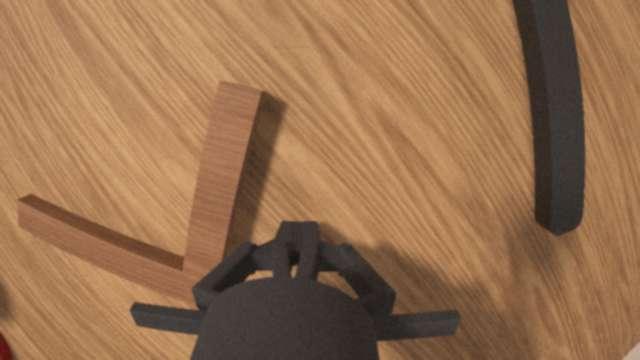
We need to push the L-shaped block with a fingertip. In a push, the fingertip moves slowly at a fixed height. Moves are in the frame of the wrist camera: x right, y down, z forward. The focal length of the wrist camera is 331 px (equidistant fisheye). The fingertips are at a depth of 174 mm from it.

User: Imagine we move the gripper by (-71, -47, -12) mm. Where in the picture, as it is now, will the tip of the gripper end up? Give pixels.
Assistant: (166, 138)

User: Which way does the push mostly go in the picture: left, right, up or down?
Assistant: left

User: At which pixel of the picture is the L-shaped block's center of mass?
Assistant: (143, 227)

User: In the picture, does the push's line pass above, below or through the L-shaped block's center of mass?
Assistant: Above it

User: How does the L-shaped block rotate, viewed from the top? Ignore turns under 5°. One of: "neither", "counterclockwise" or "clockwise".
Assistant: counterclockwise

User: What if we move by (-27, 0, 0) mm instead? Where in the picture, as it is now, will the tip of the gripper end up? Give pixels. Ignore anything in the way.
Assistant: (249, 227)
